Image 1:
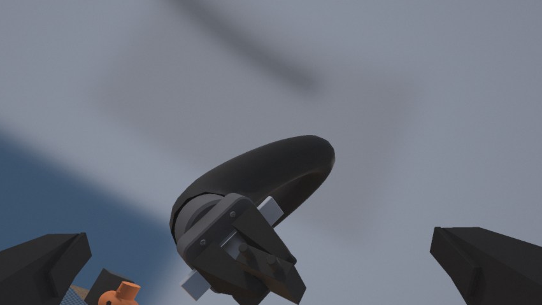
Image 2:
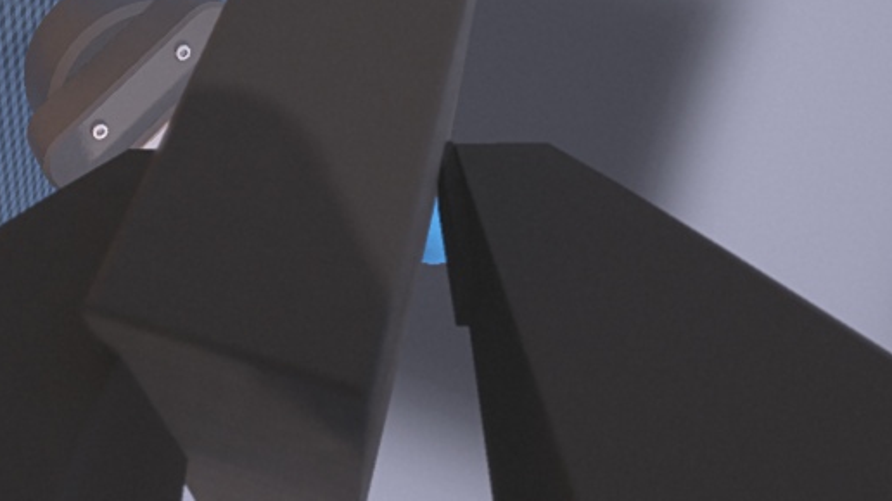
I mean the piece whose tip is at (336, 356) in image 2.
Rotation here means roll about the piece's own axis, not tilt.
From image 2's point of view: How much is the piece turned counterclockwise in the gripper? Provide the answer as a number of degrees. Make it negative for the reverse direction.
-16
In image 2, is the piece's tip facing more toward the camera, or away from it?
away
